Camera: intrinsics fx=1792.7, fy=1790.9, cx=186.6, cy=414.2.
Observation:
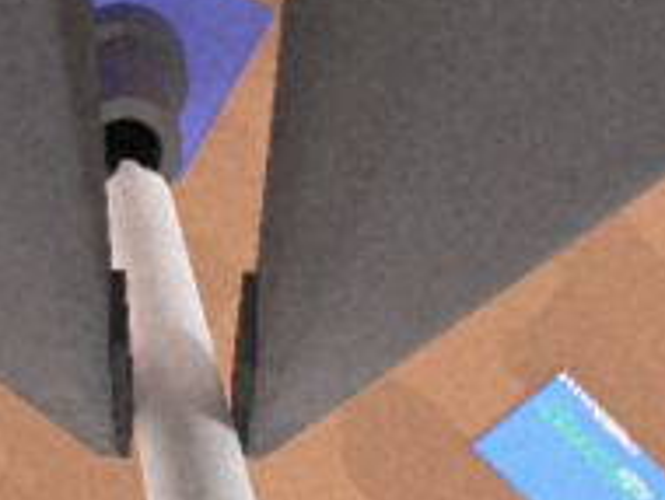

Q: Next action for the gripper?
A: Tilt the held pen's tail end 3 degrees to the left and 2 degrees away from the viewer, pivoting on its leading end. Then guide it straight in.
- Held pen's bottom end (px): (126, 160)
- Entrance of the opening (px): (126, 152)
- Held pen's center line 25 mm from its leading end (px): (139, 221)
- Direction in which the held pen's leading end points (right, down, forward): [-0.10, -0.43, 0.90]
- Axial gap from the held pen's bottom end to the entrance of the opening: 3.5 mm
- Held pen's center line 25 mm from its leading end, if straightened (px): (128, 229)
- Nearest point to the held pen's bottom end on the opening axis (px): (126, 161)
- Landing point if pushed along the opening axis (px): (126, 151)
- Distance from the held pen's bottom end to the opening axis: 0.2 mm
